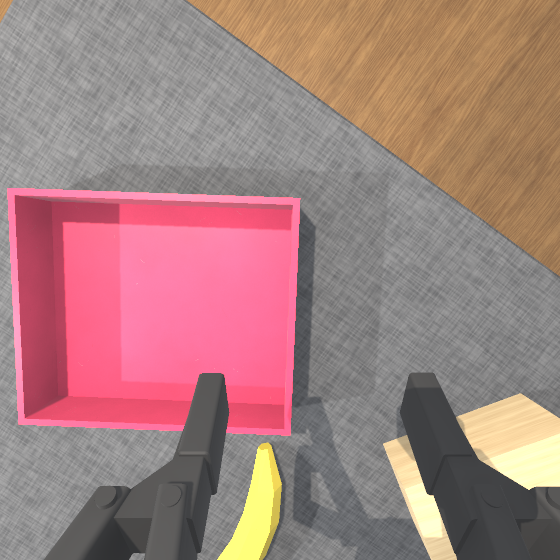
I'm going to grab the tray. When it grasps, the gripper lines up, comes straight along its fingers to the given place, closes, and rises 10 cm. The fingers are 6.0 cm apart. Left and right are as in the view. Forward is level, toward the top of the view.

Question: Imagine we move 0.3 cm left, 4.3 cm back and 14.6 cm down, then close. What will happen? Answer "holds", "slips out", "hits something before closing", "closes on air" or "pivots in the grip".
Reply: hits something before closing

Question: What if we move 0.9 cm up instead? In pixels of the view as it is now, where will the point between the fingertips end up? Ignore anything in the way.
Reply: [317, 406]

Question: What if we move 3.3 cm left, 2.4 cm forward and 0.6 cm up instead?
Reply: [212, 327]
